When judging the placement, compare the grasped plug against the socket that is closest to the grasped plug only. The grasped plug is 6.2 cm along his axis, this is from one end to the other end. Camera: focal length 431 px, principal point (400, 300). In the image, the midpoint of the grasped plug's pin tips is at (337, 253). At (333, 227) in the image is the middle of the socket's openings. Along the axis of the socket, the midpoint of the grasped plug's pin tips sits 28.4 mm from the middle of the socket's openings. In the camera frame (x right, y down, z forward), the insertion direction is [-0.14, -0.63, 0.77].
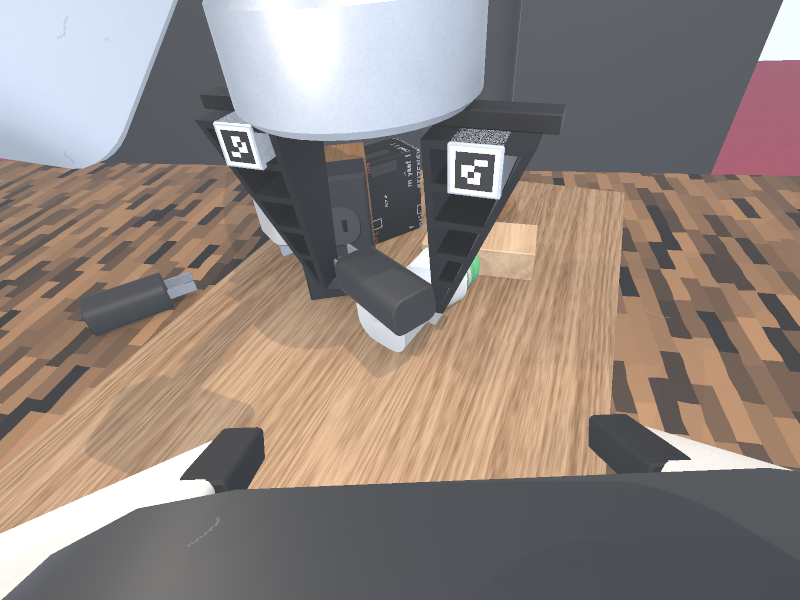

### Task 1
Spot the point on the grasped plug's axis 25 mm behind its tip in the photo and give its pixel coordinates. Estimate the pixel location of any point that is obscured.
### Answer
(365, 274)
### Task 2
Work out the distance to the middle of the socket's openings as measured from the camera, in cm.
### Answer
24.8 cm
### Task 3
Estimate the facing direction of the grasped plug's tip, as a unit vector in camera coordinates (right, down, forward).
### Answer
[-0.62, -0.45, 0.64]
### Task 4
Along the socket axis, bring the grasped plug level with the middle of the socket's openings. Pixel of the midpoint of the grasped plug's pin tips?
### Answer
(336, 226)
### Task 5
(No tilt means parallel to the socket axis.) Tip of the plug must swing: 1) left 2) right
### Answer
2
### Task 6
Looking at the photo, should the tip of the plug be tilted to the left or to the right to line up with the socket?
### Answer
To the right.
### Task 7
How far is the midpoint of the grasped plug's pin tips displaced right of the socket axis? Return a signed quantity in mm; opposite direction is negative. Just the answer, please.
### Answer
2
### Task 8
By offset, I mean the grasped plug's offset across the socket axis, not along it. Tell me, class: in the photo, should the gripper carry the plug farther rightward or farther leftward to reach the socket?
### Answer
It should carry it farther leftward.
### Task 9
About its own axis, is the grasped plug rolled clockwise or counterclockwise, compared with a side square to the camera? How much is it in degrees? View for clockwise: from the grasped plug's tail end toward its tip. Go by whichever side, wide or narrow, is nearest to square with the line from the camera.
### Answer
36.0 degrees clockwise
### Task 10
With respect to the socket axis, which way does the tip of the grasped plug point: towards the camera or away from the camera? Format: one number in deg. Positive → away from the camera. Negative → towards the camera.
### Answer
5.7
